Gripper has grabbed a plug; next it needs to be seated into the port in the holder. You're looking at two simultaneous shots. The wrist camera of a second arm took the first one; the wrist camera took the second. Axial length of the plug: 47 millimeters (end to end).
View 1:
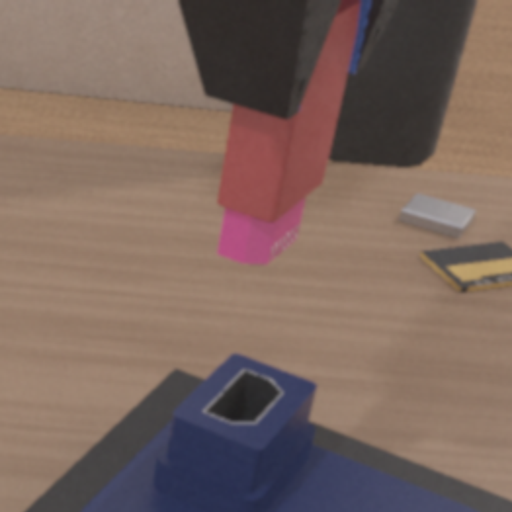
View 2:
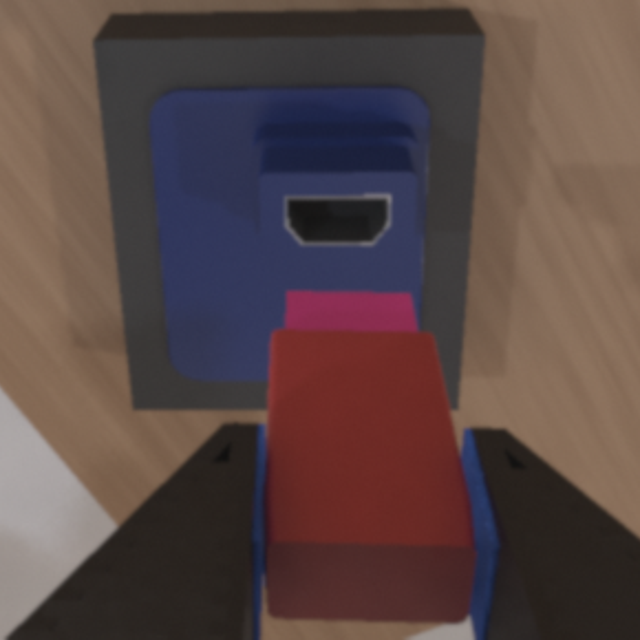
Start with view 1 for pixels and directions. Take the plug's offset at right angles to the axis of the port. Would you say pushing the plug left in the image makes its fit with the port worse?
Yes
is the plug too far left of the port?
yes
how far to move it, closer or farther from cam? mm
closer, 1.2 mm
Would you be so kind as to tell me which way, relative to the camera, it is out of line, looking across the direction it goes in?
Away from the camera
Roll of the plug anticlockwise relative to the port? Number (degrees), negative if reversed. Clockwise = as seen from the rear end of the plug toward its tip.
-2
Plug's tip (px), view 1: (260, 244)
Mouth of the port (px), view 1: (246, 398)
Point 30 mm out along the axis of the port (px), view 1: (271, 278)
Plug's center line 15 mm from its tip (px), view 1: (274, 175)
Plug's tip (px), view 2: (347, 317)
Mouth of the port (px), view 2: (337, 220)
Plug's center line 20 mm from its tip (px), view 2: (354, 406)
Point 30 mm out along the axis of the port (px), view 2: (344, 312)
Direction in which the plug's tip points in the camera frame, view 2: [0.03, -0.38, 0.92]
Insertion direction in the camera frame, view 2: [0.03, -0.38, 0.92]
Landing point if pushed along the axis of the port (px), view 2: (337, 204)
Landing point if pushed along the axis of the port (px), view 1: (231, 392)
